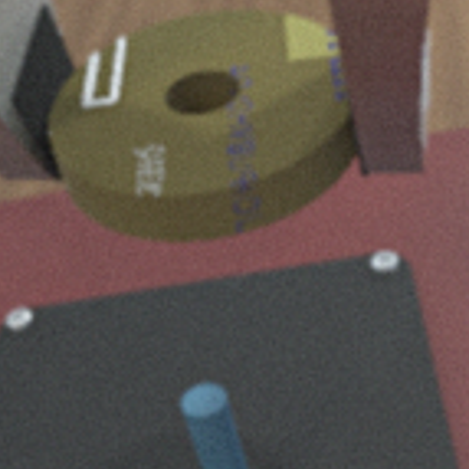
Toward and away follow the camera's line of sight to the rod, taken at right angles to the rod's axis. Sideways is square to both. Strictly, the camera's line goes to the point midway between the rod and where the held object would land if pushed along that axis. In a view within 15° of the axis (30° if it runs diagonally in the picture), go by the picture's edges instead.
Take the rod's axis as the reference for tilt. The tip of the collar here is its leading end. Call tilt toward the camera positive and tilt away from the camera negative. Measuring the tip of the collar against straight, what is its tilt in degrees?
-8°

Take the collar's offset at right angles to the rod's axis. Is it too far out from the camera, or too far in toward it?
Too far in toward the camera, 4 mm.

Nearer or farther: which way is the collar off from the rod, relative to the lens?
Nearer

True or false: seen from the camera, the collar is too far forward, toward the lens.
True

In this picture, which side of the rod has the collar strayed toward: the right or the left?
It has strayed toward the right.

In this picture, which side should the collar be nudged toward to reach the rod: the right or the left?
It should be nudged toward the left.
